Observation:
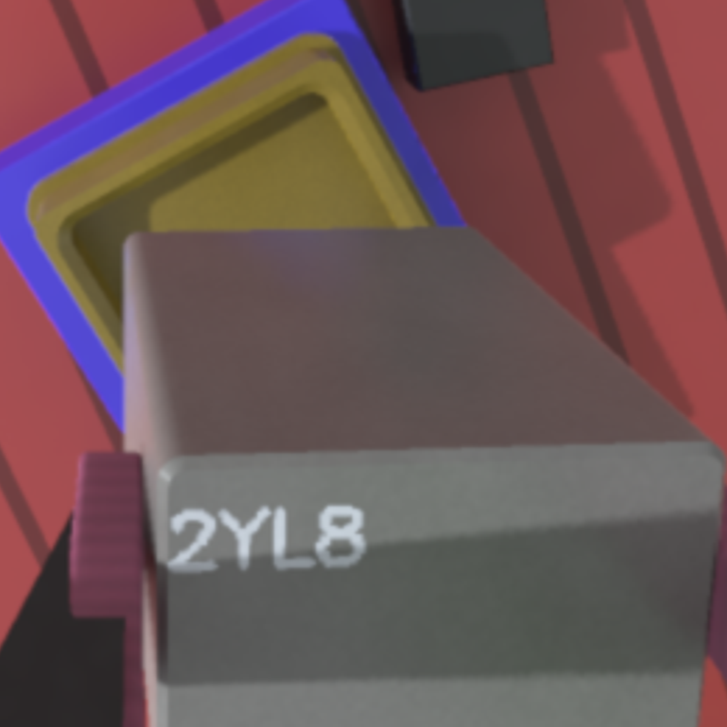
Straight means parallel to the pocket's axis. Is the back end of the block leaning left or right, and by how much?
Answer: Right, 3°

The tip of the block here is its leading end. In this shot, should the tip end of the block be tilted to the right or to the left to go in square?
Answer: It should be tilted to the right.

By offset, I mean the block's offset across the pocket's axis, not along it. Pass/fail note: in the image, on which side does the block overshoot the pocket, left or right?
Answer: Right

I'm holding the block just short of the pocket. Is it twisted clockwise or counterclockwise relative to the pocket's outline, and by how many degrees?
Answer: Clockwise, 30 degrees.

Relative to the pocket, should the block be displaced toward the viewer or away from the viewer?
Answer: Away from the viewer

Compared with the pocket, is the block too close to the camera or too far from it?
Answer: Too close

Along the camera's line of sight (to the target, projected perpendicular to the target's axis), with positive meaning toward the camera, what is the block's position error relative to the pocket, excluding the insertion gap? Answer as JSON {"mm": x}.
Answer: {"mm": 0.8}
